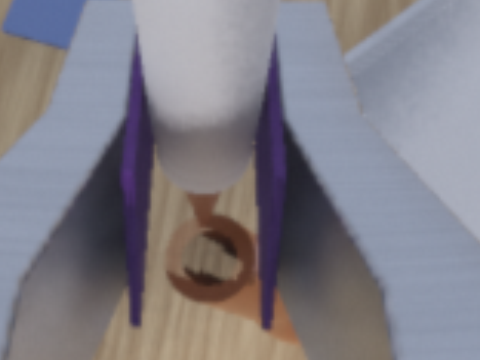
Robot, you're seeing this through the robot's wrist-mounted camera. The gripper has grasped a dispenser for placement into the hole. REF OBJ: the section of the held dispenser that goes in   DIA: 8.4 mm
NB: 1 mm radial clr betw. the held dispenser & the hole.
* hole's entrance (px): x=209, y=258
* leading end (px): x=203, y=222
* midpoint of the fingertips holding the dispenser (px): x=205, y=82
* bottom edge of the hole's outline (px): x=209, y=286
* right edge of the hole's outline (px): x=237, y=256
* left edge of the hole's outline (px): x=181, y=259
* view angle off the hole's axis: 17°
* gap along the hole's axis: 4.0 mm
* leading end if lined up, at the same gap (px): x=203, y=255
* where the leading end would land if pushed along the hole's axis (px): x=209, y=226
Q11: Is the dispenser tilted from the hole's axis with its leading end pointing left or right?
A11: left
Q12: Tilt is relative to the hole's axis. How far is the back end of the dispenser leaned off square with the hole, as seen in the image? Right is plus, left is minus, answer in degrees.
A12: 16°
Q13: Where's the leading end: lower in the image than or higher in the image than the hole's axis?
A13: higher
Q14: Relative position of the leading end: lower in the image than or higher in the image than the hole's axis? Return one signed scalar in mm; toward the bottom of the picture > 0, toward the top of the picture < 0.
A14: -6.0
